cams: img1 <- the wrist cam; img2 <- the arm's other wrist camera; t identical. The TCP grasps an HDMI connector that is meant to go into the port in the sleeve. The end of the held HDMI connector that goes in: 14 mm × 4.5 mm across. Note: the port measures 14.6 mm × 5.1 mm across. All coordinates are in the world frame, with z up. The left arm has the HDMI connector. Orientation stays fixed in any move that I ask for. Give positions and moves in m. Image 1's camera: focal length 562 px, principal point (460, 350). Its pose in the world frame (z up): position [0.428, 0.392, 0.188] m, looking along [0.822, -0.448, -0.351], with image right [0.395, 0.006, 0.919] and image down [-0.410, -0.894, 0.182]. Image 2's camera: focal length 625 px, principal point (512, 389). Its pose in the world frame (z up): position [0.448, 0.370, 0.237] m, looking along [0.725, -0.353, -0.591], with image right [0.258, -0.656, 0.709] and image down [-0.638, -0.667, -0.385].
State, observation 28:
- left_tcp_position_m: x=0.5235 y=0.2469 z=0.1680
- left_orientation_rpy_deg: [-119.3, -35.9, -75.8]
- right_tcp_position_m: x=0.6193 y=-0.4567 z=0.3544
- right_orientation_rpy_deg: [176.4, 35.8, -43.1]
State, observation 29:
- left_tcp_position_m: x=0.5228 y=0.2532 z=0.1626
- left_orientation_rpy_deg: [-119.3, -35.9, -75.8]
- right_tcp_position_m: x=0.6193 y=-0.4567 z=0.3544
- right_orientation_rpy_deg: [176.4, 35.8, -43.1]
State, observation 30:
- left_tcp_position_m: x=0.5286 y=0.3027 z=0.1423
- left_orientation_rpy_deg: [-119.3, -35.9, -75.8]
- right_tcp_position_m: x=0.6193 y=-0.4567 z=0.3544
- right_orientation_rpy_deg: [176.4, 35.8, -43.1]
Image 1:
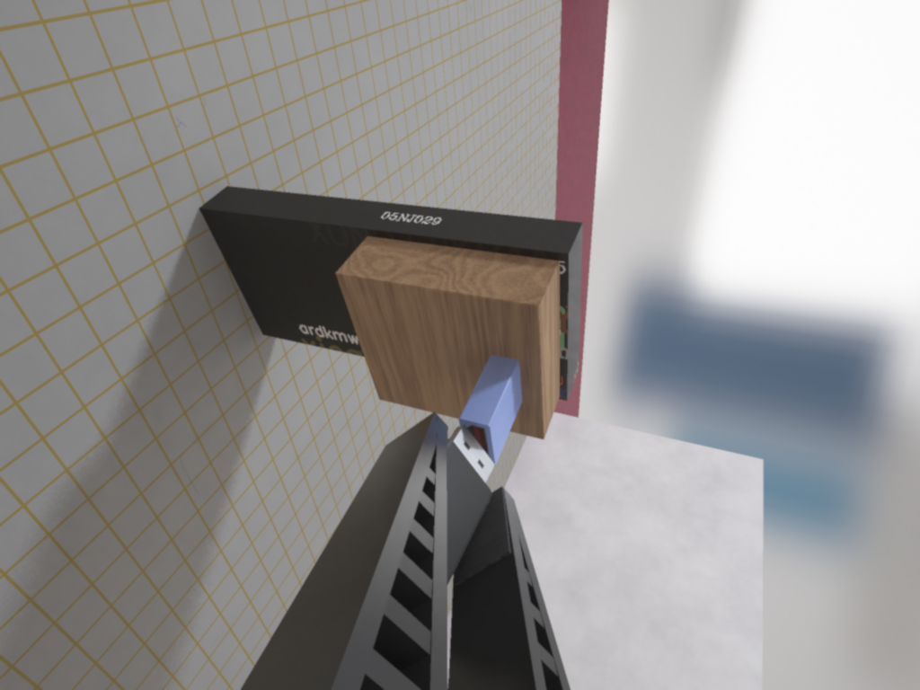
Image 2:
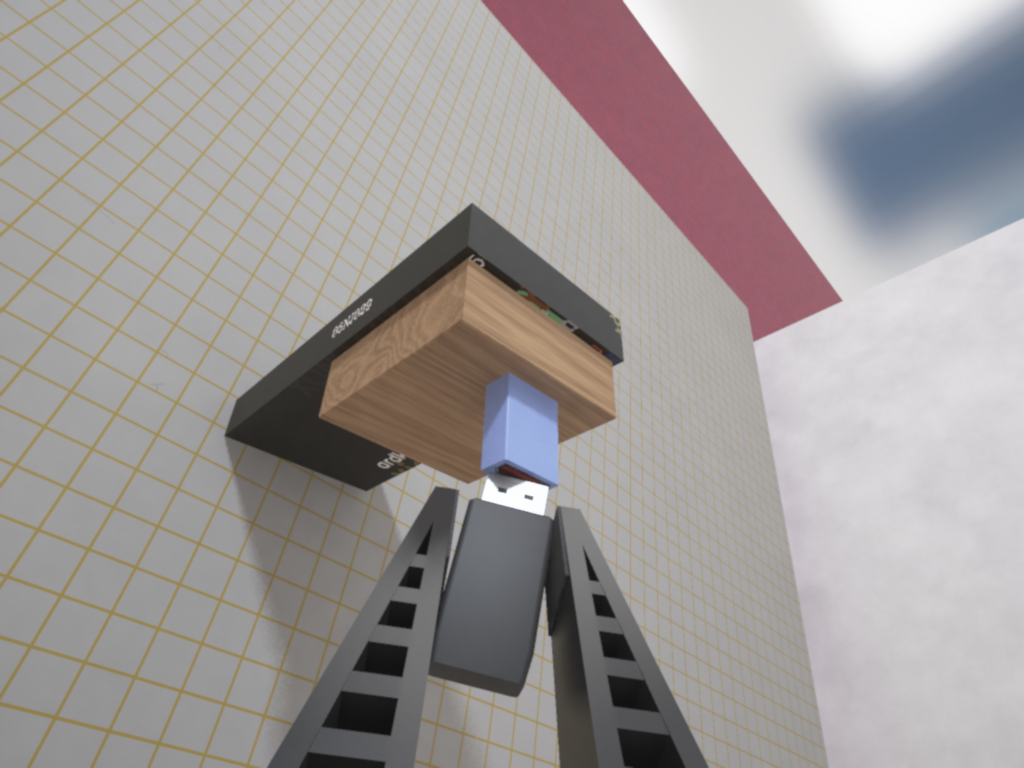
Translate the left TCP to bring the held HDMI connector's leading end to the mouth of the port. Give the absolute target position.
x=0.5303 y=0.3026 z=0.1427
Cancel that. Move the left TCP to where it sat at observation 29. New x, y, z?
x=0.5228 y=0.2532 z=0.1626
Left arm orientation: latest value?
[-119.3, -35.9, -75.8]
